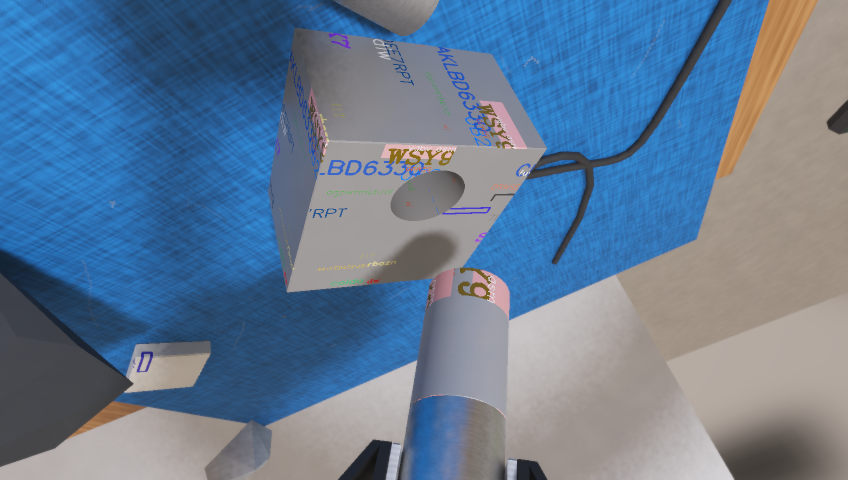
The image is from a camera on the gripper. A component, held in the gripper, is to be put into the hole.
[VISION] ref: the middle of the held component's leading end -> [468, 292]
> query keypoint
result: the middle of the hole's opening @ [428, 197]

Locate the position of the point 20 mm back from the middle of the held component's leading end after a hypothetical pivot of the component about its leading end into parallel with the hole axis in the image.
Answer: [497, 363]

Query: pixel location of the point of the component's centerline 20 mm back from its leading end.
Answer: [462, 360]

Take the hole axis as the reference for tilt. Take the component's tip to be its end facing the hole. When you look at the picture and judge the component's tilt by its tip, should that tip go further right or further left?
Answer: The tip should go further left.

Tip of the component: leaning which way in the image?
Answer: Right

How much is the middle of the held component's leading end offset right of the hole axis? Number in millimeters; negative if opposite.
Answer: 0.8

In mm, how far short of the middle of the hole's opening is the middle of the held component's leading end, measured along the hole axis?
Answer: 27.6 mm

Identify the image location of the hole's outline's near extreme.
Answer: [419, 174]

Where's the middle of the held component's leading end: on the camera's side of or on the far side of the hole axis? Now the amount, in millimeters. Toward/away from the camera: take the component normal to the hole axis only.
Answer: Far side, 7.6 mm

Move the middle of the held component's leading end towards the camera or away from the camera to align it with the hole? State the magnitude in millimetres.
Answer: Towards, 7.6 mm

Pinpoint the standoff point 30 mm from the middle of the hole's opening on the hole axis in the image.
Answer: [464, 290]

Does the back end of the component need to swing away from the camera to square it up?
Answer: Yes

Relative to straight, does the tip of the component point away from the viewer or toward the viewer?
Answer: away

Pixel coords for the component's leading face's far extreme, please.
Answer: [473, 315]

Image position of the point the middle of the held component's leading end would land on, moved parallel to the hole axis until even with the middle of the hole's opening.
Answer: [436, 210]

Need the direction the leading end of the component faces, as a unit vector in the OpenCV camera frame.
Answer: [0.14, -0.72, 0.68]

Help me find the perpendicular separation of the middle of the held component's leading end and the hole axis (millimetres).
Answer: 7.7 mm
